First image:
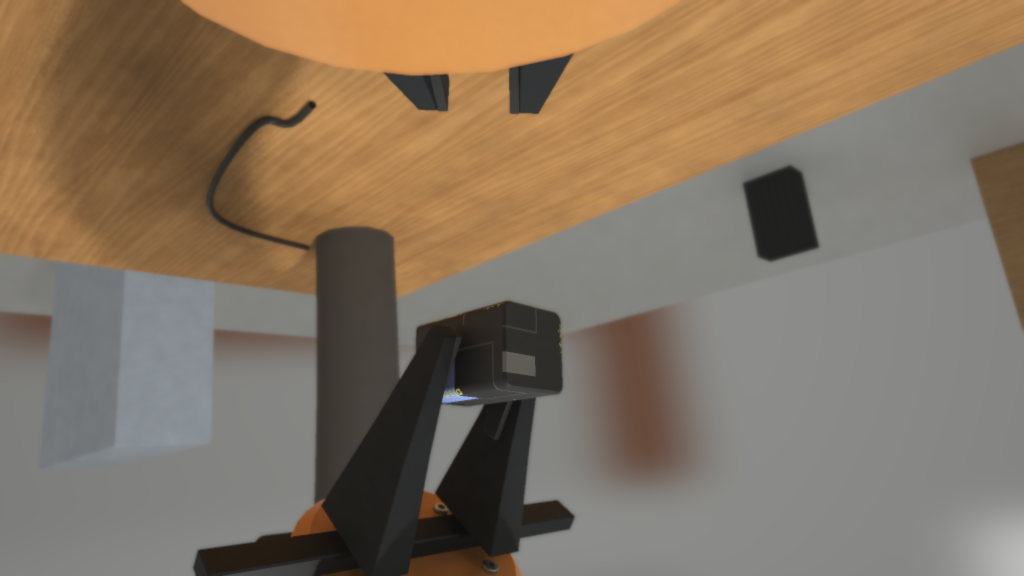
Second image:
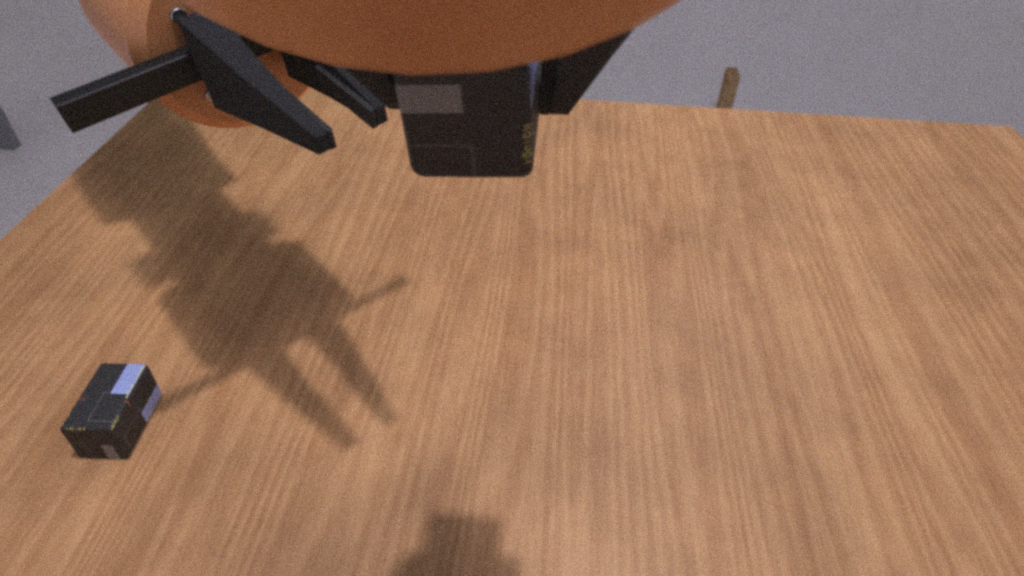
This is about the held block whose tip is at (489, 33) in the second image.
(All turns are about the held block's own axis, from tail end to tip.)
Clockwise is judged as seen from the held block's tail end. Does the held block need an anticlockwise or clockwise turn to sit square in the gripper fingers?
Clockwise
